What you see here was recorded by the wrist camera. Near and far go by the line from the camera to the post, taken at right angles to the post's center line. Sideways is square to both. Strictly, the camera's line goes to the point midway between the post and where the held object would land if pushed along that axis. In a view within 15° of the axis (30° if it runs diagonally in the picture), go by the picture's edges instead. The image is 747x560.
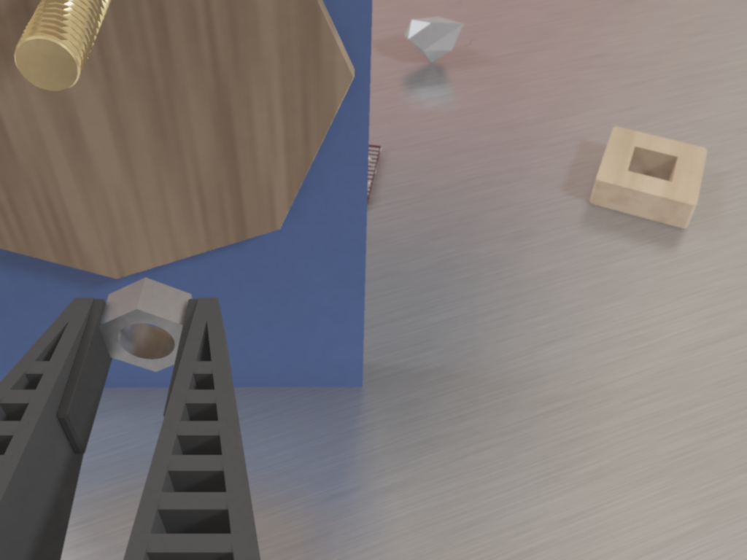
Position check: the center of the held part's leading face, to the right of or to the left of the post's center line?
Right
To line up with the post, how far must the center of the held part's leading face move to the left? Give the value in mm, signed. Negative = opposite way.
22.9
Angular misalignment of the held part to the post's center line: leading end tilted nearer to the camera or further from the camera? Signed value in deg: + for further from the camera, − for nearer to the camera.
1
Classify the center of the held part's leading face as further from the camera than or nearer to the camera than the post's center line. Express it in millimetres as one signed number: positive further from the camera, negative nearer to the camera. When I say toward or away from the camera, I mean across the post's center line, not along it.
36.5
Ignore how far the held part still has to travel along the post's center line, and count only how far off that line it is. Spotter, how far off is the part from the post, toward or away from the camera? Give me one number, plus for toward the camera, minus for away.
-36.5 mm
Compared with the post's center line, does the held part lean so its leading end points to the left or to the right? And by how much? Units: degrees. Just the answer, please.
Right, 2 degrees
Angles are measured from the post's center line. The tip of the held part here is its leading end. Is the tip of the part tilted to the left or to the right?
The tip is tilted to the right.
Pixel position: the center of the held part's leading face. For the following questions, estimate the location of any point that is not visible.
(155, 309)
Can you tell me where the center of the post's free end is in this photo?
(46, 65)
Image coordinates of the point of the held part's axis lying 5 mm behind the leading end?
(148, 332)
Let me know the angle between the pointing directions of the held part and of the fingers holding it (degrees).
0 degrees
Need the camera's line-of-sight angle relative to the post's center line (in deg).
37 degrees
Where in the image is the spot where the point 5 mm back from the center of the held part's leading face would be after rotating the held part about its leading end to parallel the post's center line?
(149, 333)
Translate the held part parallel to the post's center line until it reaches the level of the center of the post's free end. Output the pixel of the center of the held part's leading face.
(157, 298)
